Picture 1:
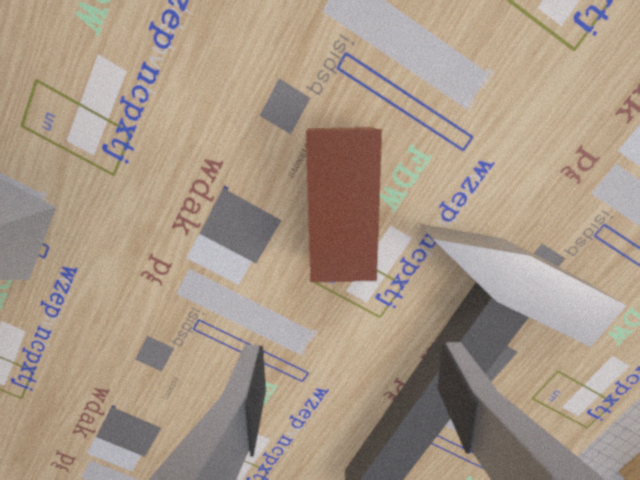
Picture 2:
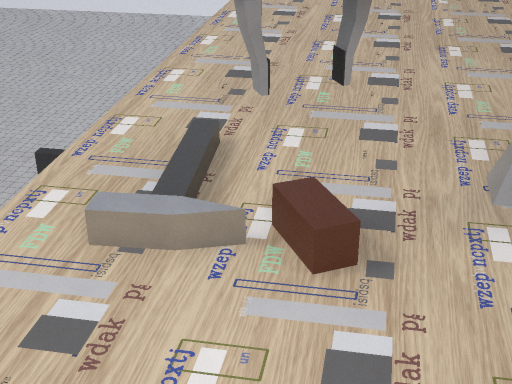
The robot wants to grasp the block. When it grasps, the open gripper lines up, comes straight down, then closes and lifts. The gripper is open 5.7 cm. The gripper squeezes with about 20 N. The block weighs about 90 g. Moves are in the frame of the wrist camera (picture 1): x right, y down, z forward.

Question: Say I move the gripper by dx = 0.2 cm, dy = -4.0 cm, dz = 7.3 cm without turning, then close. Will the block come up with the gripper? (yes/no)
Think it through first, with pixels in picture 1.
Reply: Open fingertips: (289, 244) and (398, 243)
Their height above the table: 3.2 cm
Way in: clear.
The fingers overlap it by 0.4 cm from their tips.
Width at the pads: 3.5 cm
Once gripped, the pads press on it head-on.
Weight: about 90 g
Center of mass: (341, 202), 1.9 cm horizontally from the middle of where it's gripped
The pads can hold that.
Answer: yes

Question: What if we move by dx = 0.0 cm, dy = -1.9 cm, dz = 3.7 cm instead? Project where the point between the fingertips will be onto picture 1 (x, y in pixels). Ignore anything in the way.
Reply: (344, 292)
